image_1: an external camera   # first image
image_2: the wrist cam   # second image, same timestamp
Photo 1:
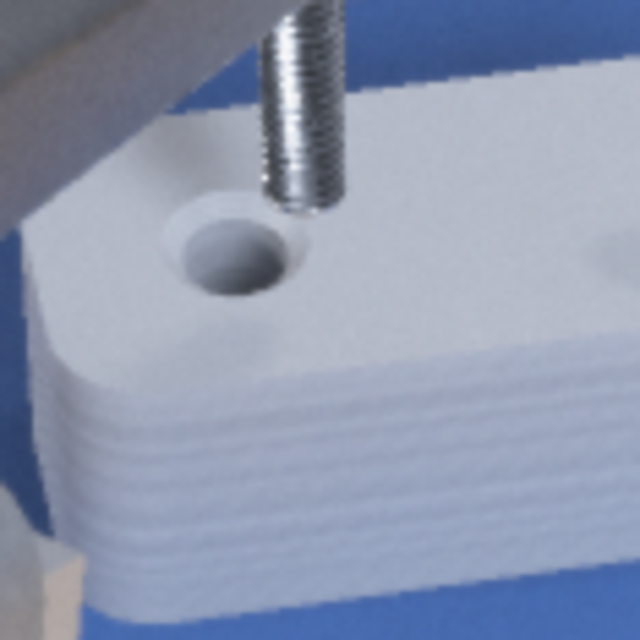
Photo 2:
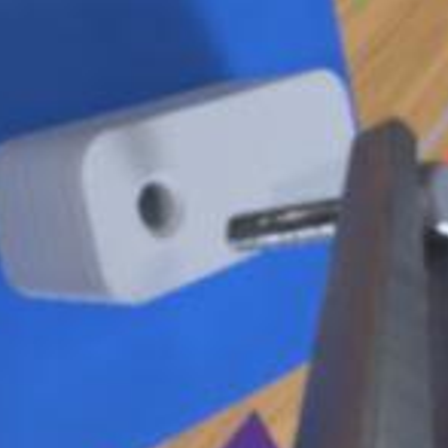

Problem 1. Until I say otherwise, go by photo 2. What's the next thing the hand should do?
Tilt the held bolt's rear end 6° toward the bottom of the picture, pivoting on its tip. Move the held bolt 3.8 mm toward the top of the picture and 4.5 mm toward the viewer. Then push it straight in.
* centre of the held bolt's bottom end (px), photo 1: (304, 190)
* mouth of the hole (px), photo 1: (234, 243)
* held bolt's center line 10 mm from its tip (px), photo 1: (301, 55)
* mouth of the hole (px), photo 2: (162, 205)
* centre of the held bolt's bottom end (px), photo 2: (237, 233)
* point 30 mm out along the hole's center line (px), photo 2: (351, 197)
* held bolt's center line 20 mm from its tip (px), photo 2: (365, 213)
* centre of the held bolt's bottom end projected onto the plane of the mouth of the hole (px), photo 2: (188, 233)
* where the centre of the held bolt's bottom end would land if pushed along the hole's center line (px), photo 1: (306, 294)
